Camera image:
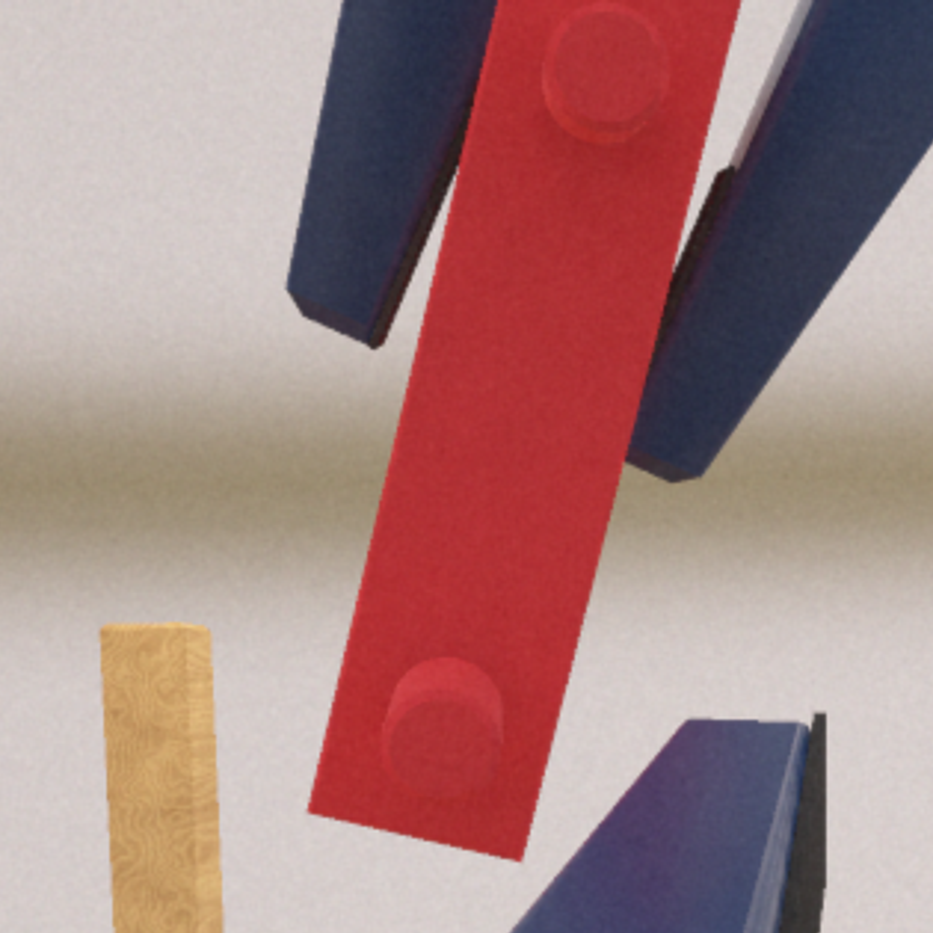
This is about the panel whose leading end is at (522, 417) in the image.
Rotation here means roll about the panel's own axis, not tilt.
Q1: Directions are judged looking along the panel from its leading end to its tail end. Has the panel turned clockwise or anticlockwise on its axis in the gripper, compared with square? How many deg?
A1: anticlockwise, 9°

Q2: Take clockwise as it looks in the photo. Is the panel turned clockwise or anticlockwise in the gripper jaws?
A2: anticlockwise

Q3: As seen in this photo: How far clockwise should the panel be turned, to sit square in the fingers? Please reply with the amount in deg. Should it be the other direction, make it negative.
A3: 9

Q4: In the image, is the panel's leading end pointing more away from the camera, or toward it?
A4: toward

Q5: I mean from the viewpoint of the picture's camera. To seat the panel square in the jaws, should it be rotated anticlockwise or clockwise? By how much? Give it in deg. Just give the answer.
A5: clockwise, 9°
